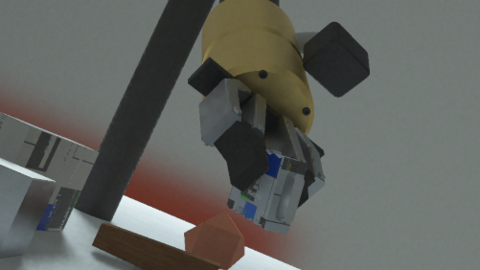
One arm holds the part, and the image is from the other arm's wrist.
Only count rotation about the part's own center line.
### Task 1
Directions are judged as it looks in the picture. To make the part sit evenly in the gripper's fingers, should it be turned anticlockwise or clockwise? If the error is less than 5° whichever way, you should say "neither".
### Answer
clockwise

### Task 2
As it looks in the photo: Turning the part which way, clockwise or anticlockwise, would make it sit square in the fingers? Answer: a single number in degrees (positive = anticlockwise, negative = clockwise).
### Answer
-19

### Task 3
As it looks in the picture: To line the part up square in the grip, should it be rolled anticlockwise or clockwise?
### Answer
clockwise

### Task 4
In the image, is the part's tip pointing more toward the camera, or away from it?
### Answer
toward

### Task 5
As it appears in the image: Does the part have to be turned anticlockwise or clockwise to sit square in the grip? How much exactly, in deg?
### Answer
19° clockwise
